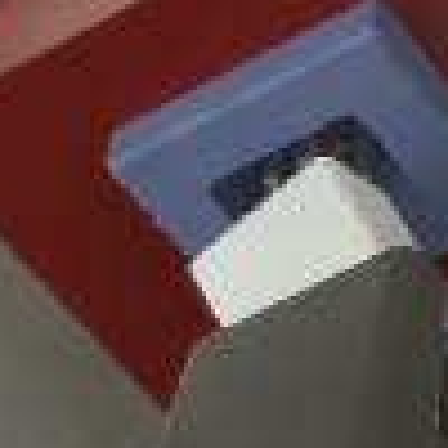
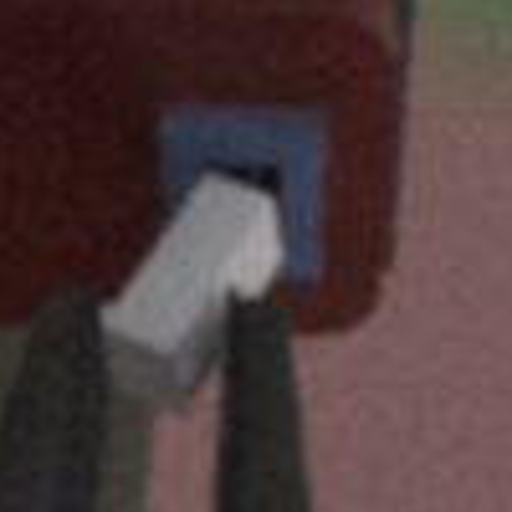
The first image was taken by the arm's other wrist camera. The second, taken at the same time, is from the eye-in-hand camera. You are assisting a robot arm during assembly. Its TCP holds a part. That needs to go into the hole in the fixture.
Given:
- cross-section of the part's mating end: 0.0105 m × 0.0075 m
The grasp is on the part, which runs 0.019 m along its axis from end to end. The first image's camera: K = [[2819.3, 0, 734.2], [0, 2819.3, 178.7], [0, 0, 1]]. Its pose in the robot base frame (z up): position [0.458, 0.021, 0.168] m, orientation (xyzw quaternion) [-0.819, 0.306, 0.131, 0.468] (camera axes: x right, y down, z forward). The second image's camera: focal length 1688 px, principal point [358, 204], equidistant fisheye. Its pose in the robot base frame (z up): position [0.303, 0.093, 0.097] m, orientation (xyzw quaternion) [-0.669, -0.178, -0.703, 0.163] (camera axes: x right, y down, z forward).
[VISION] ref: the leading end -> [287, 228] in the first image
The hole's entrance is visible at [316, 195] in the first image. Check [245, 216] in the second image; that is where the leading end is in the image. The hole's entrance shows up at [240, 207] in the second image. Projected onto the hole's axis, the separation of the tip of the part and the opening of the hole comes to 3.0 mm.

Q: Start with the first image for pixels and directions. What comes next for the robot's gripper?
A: Swing the part's back end 32 deg to the left and 9 deg toward the viewer, pivoting on its leading end. Move the part 1.3 mm to the right. Then slide it straight in.
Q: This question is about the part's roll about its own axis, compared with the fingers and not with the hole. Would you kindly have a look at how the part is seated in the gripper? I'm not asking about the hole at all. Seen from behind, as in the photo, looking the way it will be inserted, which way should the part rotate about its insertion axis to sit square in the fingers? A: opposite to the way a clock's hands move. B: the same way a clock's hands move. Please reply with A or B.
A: B
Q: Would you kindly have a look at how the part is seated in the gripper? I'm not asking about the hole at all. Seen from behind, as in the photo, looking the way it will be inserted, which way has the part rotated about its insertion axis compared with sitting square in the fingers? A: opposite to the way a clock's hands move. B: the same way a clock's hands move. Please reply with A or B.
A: A
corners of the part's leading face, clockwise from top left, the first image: [183, 264], [322, 149], [388, 194], [254, 304]
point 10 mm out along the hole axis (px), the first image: [298, 302]
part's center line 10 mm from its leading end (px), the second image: [193, 294]
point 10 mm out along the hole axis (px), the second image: [236, 272]
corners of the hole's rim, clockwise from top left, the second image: [200, 161], [281, 164], [279, 251], [201, 248]
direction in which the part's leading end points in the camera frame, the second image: [0.46, -0.73, 0.51]
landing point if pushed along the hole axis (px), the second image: [246, 197]
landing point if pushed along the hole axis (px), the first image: [293, 197]
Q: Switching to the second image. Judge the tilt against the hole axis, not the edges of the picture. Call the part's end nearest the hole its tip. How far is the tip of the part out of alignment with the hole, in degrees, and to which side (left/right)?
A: 26 degrees, right
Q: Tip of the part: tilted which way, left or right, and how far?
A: 26° to the right
